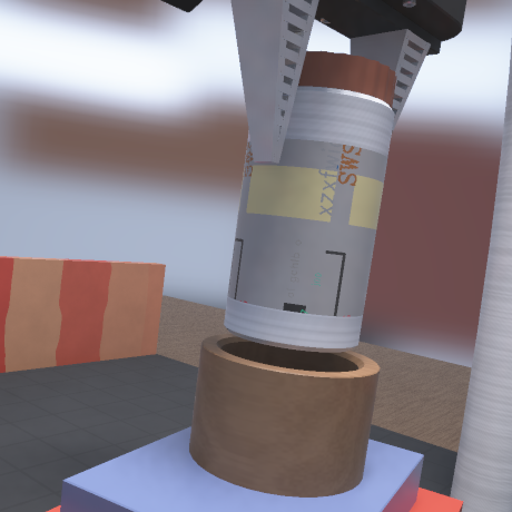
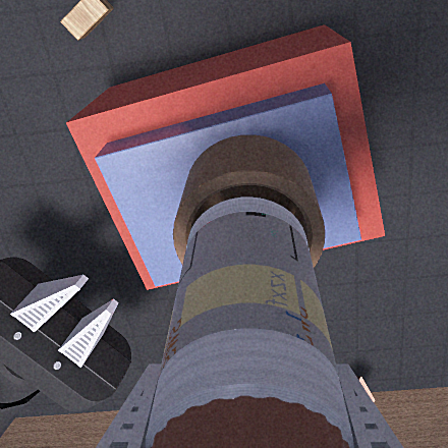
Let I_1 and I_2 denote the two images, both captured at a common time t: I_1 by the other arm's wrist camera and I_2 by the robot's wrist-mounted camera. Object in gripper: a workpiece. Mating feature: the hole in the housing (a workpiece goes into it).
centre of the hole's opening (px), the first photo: [289, 352]
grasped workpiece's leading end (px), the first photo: [289, 337]
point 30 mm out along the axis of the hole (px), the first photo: [299, 280]
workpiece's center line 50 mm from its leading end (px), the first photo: [307, 216]
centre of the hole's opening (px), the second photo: [249, 239]
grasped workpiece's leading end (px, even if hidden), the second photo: [247, 246]
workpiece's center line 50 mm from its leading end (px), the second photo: [248, 330]
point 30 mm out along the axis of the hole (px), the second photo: [249, 281]
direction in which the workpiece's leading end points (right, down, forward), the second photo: [0.00, -0.41, 0.91]
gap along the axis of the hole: 6.3 mm
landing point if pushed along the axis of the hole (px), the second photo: [247, 238]
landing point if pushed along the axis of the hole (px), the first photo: [287, 352]
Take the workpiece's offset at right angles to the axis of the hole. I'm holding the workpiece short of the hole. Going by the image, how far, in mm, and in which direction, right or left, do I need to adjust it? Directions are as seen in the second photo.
0.8 mm, right
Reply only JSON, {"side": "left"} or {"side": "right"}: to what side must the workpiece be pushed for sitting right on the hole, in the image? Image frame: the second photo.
{"side": "right"}
